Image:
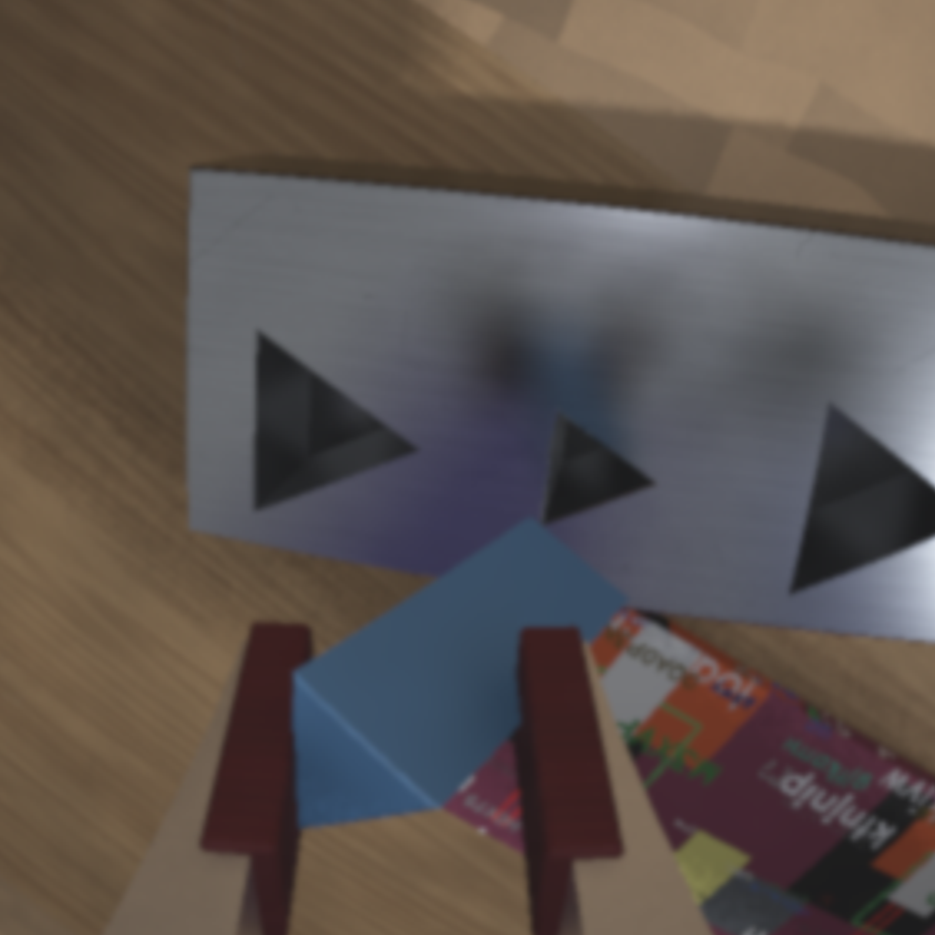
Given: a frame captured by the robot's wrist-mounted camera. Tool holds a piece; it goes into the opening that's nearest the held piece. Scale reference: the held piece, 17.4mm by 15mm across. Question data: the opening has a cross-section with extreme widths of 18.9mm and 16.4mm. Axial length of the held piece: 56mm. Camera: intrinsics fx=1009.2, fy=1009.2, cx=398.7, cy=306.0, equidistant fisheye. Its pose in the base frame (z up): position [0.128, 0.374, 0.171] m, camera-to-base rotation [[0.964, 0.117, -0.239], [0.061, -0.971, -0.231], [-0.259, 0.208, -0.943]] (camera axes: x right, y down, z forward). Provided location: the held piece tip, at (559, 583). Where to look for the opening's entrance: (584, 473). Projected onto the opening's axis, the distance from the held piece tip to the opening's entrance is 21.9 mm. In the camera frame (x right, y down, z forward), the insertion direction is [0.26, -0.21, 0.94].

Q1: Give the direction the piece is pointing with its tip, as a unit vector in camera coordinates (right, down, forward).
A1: [0.48, -0.06, 0.88]

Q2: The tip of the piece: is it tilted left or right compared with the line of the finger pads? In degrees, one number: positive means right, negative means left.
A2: 27

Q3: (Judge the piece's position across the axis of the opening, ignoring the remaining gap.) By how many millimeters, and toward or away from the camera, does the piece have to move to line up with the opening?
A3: 7.5 mm toward the camera.

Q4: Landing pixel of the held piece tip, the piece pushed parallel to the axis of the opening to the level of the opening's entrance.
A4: (575, 517)

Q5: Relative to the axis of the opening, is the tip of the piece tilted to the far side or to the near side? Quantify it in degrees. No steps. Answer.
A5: 5 degrees to the far side

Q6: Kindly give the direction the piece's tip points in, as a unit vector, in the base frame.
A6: [0.24, -0.11, -0.96]

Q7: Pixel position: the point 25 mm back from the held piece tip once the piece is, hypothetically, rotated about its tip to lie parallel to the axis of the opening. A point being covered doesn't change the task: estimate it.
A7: (532, 683)

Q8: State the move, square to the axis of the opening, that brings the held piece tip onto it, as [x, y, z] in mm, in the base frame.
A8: [0.4, 7.5, 0.0]

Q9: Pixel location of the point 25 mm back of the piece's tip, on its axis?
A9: (483, 650)

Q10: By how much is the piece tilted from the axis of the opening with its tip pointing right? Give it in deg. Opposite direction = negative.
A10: 15

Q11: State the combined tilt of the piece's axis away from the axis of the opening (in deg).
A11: 15
